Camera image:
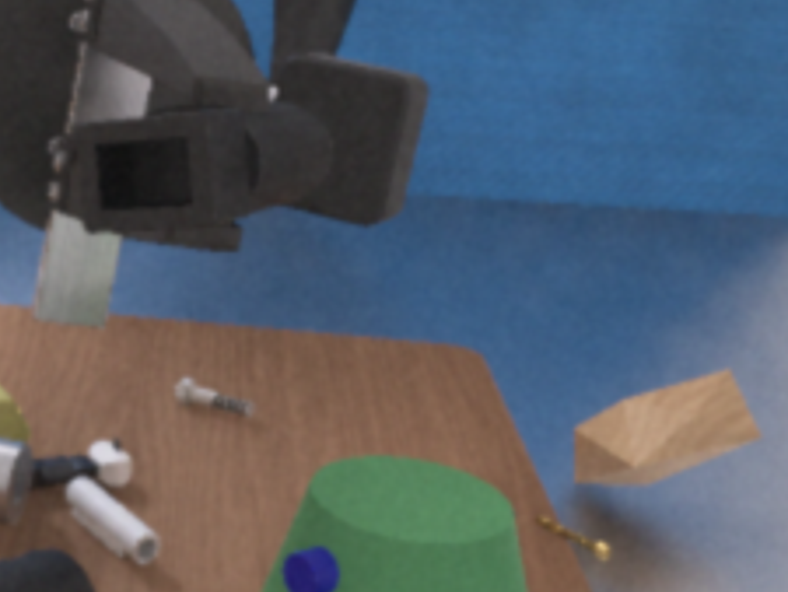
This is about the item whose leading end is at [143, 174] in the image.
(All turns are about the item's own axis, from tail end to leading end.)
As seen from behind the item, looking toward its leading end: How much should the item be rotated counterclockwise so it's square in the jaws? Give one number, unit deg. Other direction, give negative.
17
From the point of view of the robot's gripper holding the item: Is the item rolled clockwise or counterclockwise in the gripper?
clockwise
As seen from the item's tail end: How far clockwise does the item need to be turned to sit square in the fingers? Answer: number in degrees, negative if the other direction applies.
-17
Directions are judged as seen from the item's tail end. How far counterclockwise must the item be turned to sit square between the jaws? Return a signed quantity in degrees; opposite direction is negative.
17
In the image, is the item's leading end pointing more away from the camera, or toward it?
toward
